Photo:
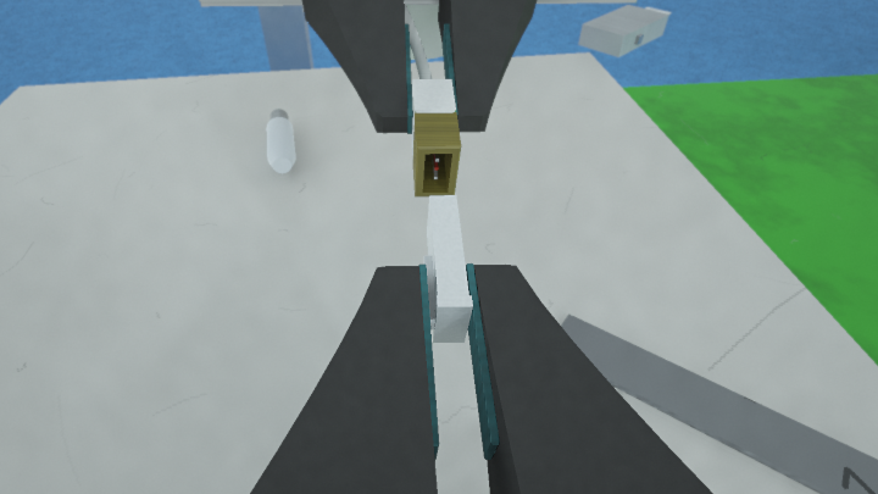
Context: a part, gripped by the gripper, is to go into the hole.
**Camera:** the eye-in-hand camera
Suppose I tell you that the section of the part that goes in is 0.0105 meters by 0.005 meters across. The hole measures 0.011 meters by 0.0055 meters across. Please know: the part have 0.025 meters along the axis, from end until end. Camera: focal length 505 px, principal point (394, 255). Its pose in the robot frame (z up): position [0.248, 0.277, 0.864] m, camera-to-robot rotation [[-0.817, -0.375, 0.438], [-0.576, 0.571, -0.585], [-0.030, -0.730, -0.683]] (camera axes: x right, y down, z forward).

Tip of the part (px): (440, 213)
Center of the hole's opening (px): (436, 174)
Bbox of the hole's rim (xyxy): [422, 153, 452, 192]
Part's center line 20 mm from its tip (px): (449, 300)
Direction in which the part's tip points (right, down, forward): [-0.02, -0.80, 0.61]
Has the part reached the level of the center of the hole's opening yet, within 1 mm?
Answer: No
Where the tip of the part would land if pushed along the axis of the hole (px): (436, 174)
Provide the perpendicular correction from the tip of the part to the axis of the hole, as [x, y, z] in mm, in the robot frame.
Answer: [0.0, 0.0, 0.0]
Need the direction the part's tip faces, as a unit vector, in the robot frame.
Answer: [0.58, -0.80, 0.17]
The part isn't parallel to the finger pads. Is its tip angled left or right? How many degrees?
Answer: 0°
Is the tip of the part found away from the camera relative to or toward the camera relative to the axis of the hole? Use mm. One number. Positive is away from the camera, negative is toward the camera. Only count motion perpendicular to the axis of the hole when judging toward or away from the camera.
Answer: 0
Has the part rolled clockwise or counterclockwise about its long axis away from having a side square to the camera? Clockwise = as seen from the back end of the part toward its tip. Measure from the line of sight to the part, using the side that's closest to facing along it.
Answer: Clockwise
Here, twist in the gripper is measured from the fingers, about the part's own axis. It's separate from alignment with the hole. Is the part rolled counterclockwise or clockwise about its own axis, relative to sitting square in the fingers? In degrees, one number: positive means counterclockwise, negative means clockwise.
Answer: 0
